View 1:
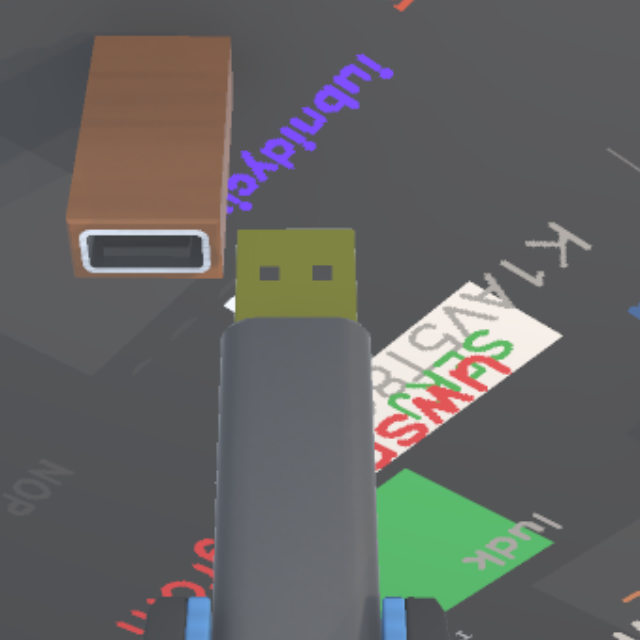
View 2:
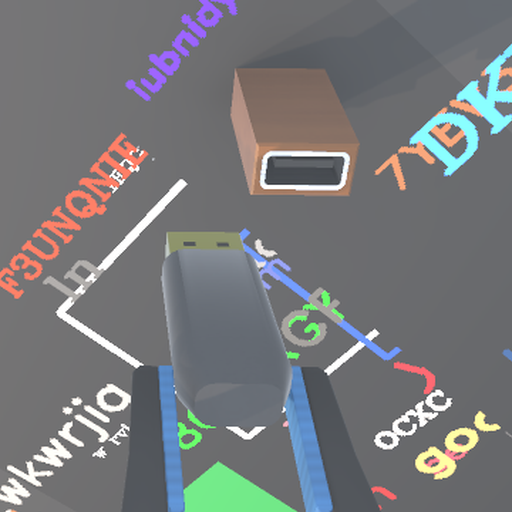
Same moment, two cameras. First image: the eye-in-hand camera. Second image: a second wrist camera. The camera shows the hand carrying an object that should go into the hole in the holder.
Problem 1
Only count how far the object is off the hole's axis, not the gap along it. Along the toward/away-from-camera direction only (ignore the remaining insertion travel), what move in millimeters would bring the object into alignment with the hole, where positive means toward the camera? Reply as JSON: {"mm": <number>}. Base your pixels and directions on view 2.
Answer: {"mm": 4}

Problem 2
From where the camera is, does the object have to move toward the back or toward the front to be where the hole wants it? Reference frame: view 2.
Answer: front

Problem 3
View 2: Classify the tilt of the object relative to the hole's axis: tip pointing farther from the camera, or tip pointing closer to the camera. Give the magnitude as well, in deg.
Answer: Farther, 8 degrees

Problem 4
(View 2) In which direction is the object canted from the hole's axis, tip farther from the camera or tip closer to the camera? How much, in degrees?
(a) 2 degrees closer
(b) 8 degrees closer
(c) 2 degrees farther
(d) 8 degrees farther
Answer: d

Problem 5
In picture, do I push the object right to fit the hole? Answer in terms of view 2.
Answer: Yes

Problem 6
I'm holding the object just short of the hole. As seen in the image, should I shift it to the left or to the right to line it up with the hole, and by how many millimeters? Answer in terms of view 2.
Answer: To the right, 19 mm

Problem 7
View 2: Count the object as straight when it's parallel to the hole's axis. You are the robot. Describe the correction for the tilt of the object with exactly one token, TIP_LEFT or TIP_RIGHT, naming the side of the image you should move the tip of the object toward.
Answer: TIP_RIGHT

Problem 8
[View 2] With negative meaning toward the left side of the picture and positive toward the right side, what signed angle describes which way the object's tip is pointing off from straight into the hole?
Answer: -2°

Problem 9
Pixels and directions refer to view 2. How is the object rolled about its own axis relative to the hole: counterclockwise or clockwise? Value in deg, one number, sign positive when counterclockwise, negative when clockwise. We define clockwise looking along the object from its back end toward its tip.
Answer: 0
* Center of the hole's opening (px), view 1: (145, 251)
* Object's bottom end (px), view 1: (296, 240)
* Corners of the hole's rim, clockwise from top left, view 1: (85, 234), (201, 235), (203, 268), (90, 267)
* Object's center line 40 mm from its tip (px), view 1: (296, 608)
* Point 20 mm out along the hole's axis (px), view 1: (130, 391)
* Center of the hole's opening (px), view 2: (304, 170)
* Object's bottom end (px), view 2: (202, 244)
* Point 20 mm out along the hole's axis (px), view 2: (325, 231)
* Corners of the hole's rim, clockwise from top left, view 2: (267, 155), (345, 156), (340, 185), (264, 184)
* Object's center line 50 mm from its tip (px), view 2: (236, 396)
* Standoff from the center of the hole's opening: 8 mm
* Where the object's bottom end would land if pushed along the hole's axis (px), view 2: (198, 221)
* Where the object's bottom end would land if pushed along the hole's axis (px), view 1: (296, 189)

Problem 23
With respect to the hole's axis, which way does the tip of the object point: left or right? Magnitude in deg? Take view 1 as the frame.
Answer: Left, 1 degree
